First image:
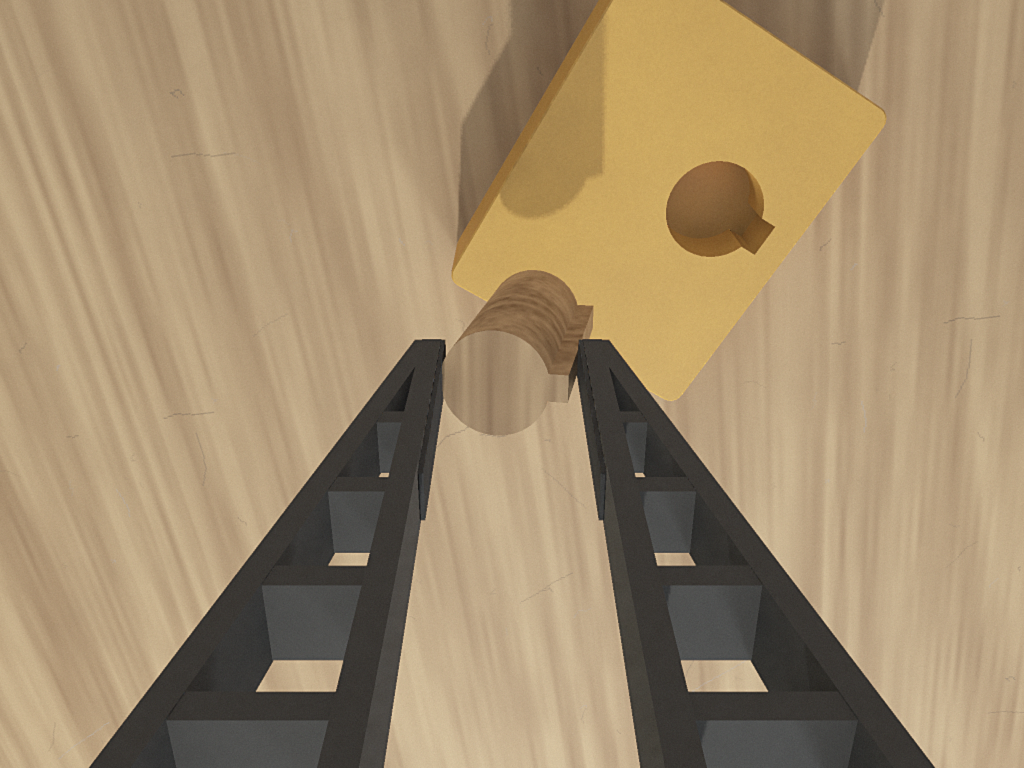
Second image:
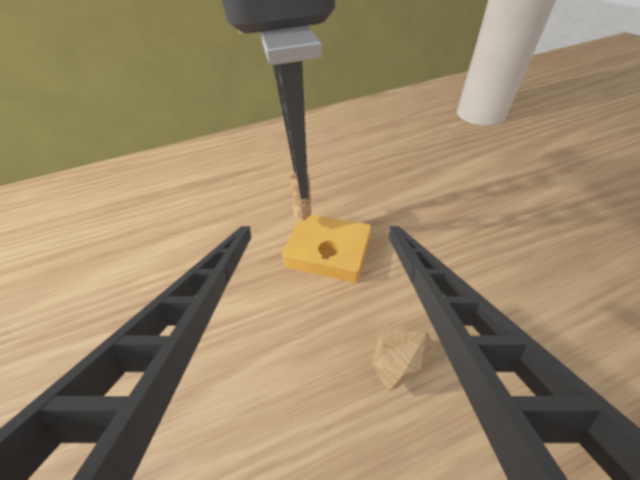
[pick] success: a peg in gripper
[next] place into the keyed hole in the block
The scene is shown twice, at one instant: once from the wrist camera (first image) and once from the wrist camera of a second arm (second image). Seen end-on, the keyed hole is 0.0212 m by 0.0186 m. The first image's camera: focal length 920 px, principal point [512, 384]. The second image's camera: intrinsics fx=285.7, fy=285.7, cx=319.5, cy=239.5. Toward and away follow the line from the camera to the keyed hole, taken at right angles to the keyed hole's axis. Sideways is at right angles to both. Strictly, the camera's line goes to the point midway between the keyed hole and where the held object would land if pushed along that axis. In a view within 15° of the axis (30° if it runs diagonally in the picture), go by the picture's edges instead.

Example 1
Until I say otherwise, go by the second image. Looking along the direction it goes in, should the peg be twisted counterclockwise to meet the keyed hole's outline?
No.
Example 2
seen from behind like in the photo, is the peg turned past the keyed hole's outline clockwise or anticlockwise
anticlockwise
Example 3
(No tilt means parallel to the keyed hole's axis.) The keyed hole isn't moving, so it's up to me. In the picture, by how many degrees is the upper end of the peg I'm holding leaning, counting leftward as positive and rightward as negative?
-4°
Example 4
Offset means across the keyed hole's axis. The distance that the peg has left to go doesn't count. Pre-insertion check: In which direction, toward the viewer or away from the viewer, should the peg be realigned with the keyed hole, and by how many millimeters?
Toward the viewer, 32.2 mm
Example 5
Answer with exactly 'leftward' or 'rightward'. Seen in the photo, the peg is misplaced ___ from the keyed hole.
leftward
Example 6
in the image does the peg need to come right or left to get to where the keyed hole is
right
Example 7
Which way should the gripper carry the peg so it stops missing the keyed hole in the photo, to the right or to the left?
It should carry it to the right.
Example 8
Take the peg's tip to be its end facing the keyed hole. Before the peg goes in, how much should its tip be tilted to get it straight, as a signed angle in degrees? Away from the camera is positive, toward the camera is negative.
+11°
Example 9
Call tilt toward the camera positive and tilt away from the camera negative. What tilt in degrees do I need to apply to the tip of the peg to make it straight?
-11°
